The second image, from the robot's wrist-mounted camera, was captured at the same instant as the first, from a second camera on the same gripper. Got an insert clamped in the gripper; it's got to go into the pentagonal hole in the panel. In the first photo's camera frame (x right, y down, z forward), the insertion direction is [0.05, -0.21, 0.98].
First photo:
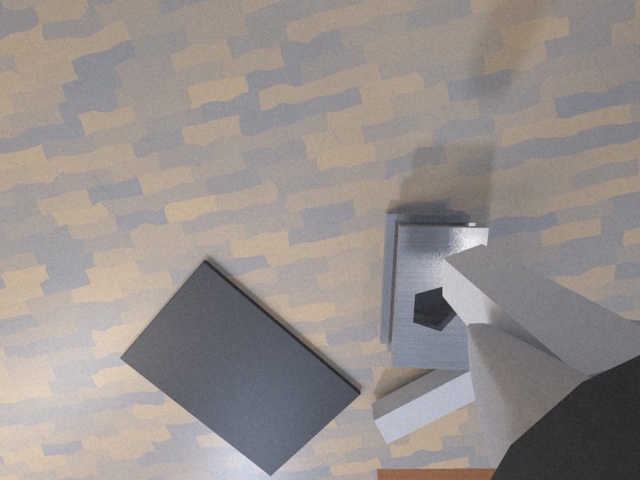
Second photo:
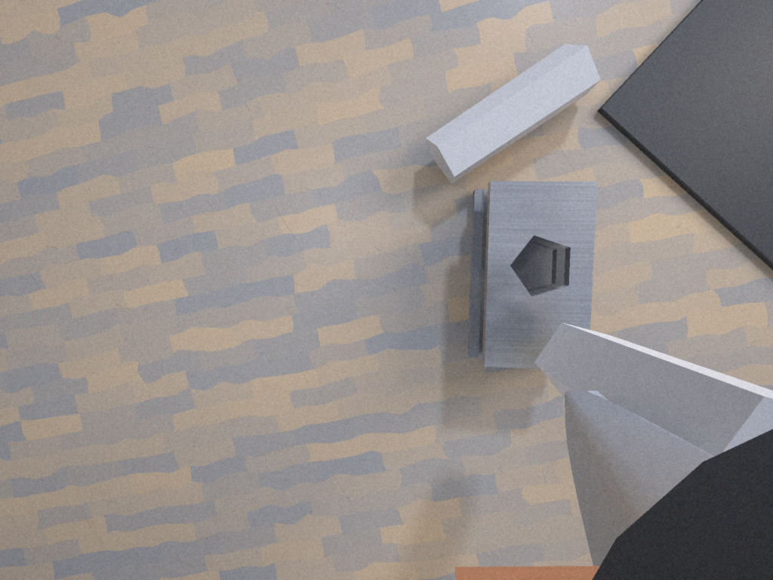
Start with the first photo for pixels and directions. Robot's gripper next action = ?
Roll the insert 5° clockwise, as seen from its tail end. Shift the insert 32.0 mm toward the bottom of the picture. Then push it straight in.
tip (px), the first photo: (470, 275)
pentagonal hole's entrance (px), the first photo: (435, 308)
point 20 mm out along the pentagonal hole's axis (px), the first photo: (446, 325)
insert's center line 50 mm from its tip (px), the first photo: (545, 336)
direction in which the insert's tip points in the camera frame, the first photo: [0.06, -0.21, 0.98]
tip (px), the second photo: (575, 360)
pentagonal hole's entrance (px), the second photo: (542, 266)
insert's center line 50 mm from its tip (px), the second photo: (670, 413)
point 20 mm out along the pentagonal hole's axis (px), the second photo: (559, 265)
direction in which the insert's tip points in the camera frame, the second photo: [0.07, -0.05, 1.00]
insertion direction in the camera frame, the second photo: [0.08, -0.05, 1.00]
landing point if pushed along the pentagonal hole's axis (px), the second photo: (539, 339)
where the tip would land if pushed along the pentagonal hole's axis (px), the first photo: (440, 251)
